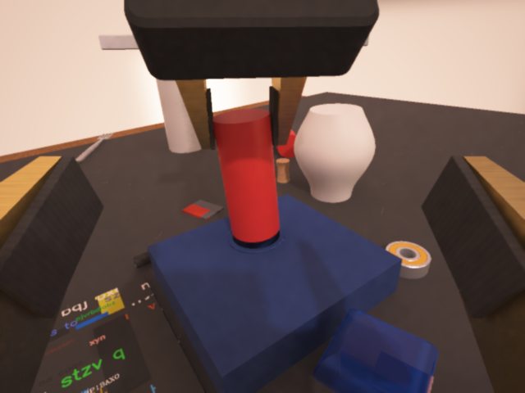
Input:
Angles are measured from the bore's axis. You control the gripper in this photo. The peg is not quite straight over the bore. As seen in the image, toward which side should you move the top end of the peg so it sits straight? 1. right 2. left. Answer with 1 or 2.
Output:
1
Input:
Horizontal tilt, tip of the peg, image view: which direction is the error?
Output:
Right
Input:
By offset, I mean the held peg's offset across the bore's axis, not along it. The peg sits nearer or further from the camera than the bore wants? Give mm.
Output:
Nearer, 2 mm.
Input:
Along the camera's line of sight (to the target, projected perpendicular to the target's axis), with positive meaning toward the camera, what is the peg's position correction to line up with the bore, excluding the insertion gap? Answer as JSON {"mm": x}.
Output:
{"mm": -2}
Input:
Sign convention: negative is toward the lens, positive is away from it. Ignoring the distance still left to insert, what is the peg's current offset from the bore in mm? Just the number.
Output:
-2
